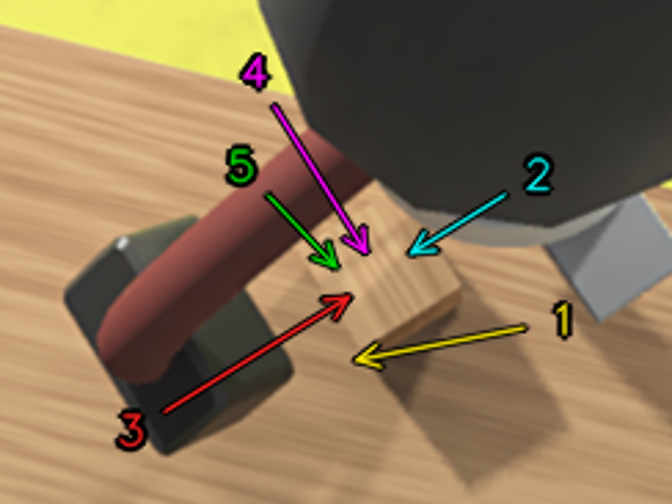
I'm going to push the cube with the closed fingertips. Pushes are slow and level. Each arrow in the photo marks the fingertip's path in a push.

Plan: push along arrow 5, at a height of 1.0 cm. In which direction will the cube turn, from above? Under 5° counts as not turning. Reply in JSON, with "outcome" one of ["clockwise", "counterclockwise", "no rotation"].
{"outcome": "counterclockwise"}
